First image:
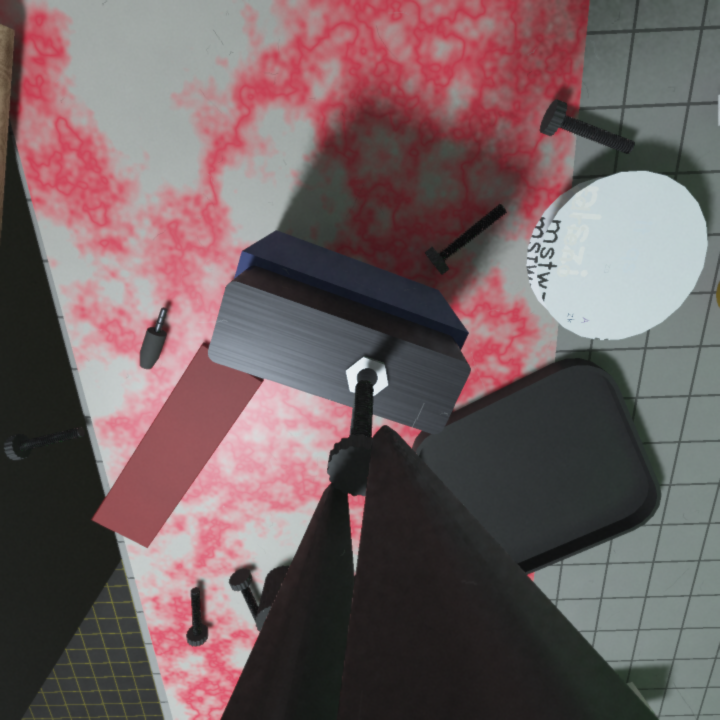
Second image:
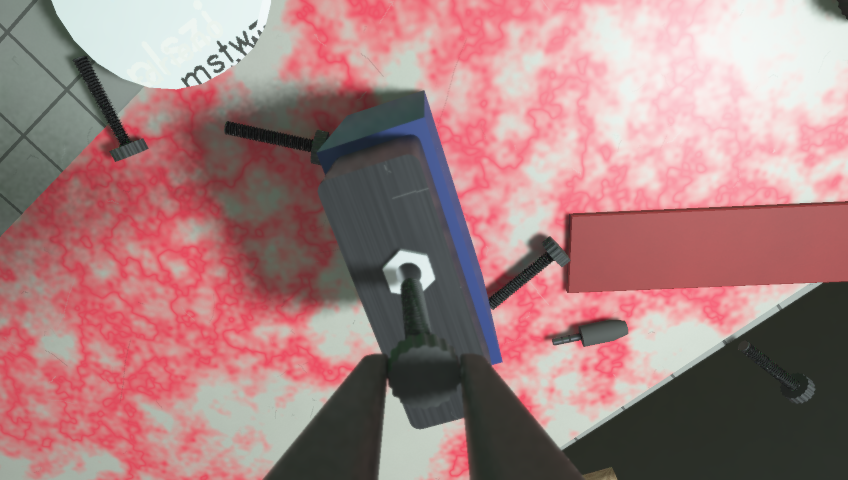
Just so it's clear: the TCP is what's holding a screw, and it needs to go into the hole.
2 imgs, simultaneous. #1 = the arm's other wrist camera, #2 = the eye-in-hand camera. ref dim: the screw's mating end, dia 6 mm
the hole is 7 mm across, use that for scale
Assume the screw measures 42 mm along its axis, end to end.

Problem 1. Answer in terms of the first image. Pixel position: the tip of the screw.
[364, 387]
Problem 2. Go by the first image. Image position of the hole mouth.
[367, 378]
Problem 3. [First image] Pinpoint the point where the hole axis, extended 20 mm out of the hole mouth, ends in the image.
[368, 404]
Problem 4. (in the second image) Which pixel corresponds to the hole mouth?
[408, 274]
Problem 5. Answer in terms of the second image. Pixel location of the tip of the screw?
[411, 287]
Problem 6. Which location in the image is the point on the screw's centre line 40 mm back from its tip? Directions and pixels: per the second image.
[423, 372]
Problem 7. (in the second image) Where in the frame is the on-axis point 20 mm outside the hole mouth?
[406, 307]
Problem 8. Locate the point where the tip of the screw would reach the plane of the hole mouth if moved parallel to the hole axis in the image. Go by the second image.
[411, 276]
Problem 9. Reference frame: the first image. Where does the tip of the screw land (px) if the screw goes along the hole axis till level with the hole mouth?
[364, 378]
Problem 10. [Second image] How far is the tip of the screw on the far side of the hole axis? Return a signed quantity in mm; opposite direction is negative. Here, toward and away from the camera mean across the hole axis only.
0.5
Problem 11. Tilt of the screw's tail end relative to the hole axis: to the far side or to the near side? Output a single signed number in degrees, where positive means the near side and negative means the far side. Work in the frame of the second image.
0.7
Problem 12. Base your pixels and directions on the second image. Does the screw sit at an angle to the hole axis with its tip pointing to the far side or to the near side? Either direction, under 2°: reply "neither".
neither
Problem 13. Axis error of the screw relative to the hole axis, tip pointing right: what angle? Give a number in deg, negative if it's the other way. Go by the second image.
-4.7
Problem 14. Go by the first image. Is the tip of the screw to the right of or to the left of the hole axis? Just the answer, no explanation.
Left
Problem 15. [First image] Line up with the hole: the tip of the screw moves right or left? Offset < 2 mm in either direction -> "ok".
ok
